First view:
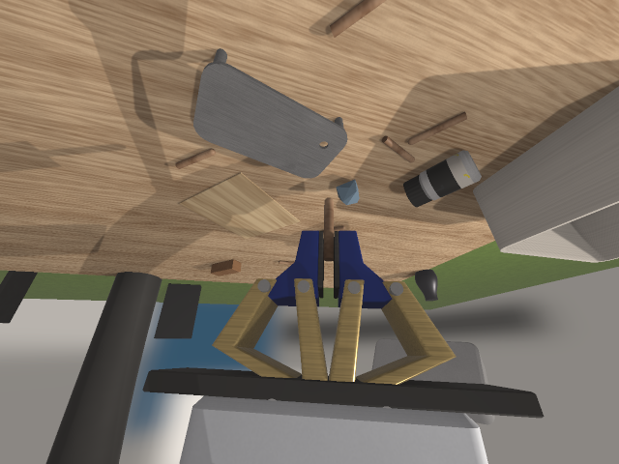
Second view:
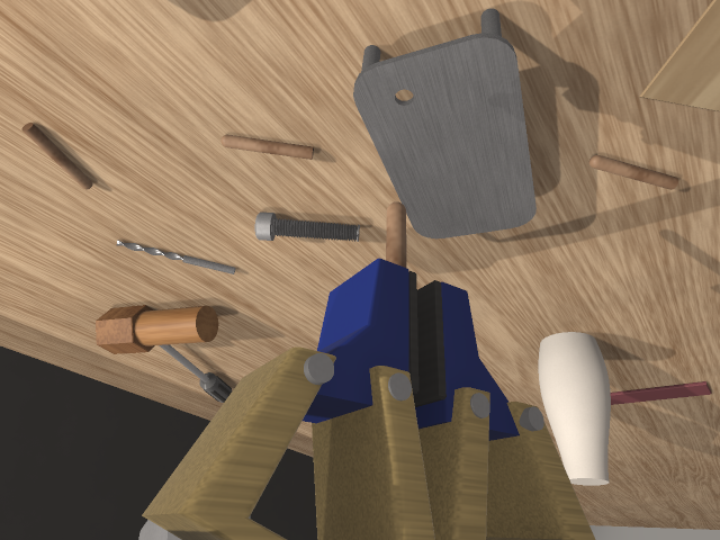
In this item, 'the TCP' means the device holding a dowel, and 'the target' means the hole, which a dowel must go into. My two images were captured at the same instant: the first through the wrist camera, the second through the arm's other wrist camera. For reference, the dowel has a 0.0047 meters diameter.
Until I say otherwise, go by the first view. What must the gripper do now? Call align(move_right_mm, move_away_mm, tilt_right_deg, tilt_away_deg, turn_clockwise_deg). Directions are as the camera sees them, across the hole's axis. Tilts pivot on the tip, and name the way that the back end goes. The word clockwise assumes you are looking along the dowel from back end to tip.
align(-0.3, 0.0, 4, 1, 0)
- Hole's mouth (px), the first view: (323, 145)
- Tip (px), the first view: (328, 198)
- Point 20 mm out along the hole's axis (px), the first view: (325, 170)
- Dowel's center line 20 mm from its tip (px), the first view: (328, 232)
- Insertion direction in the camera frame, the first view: [-0.03, -0.88, 0.47]
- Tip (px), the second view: (396, 203)
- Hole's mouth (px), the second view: (404, 97)
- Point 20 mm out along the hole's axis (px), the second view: (401, 147)
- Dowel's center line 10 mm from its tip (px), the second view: (396, 238)
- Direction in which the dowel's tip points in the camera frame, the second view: [0.04, -0.88, 0.48]
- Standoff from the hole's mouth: 0.0395 m
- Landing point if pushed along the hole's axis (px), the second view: (403, 97)
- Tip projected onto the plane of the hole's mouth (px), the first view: (324, 145)

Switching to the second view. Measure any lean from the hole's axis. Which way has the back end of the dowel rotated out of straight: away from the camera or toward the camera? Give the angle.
Away from the camera, 3°

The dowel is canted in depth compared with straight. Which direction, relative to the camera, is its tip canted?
Toward the camera
